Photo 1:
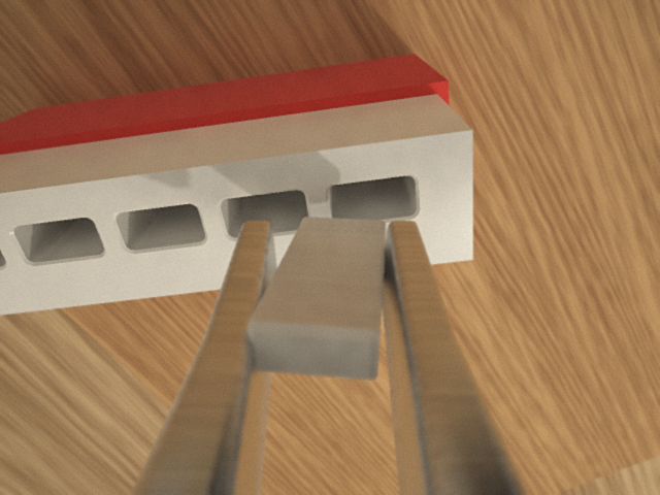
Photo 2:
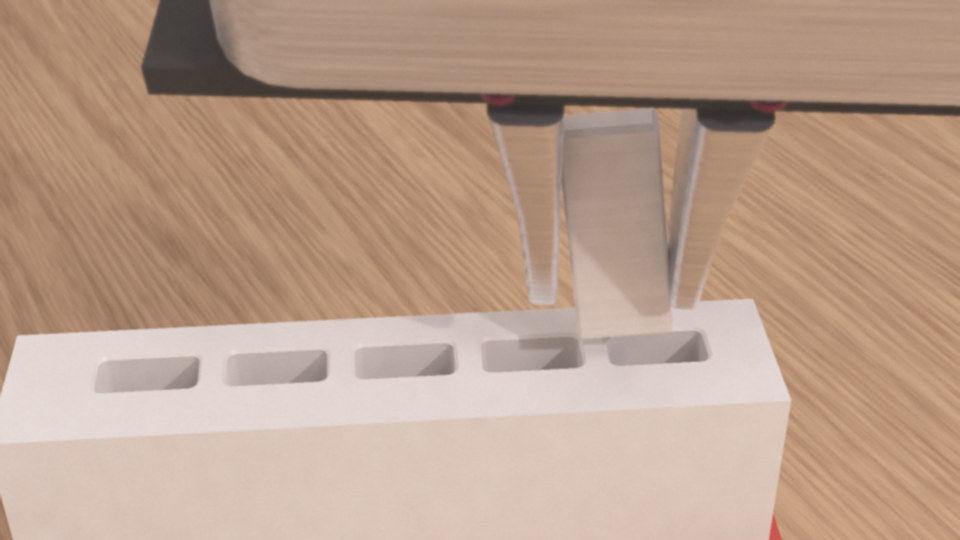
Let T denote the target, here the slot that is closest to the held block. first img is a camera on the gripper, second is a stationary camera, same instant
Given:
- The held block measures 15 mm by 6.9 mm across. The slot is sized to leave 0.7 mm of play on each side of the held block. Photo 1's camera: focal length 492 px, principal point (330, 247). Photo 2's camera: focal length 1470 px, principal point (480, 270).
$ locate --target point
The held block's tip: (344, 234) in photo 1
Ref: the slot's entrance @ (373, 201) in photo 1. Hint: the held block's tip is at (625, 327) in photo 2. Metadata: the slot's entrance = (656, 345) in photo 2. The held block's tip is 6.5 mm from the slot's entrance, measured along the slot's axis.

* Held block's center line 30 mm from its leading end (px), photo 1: (320, 323)
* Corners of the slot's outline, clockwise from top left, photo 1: (327, 186), (415, 175), (417, 216), (332, 226)
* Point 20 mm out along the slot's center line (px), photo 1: (383, 252)
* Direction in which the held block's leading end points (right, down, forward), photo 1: [0.13, -0.39, 0.91]
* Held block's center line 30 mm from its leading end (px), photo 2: (610, 161)
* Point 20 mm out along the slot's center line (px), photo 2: (665, 246)
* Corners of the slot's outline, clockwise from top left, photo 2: (603, 332), (700, 327), (710, 359), (611, 364)
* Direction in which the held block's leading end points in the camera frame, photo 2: [0.12, 0.85, 0.51]
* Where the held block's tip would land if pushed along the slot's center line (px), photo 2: (623, 358)
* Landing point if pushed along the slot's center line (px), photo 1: (343, 219)
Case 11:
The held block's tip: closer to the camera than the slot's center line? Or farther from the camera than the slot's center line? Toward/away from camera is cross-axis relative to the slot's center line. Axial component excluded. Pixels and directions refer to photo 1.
Farther
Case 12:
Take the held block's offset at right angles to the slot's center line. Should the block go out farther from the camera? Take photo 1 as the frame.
No
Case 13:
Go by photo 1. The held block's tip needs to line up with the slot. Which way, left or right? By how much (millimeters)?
Right, 6.0 mm
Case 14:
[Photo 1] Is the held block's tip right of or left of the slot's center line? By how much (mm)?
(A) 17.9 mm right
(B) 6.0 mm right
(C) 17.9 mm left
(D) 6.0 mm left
D
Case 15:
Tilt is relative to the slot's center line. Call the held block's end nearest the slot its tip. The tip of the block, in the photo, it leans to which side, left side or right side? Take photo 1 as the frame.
right
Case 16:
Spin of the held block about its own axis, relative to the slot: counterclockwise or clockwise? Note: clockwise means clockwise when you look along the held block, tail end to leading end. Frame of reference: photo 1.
Clockwise
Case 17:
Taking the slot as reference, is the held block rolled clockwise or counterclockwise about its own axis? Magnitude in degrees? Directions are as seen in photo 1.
Clockwise, 8 degrees
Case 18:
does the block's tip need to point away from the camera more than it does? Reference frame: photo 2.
yes
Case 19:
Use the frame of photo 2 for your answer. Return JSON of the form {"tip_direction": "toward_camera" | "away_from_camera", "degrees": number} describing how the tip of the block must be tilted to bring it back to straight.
{"tip_direction": "away_from_camera", "degrees": 4}
